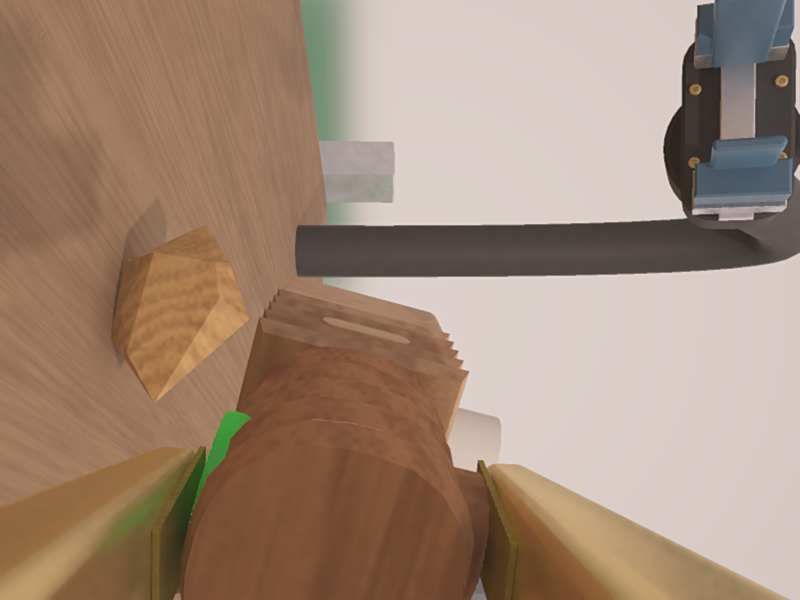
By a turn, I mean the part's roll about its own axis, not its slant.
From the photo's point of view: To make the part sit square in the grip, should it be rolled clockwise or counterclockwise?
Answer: counterclockwise
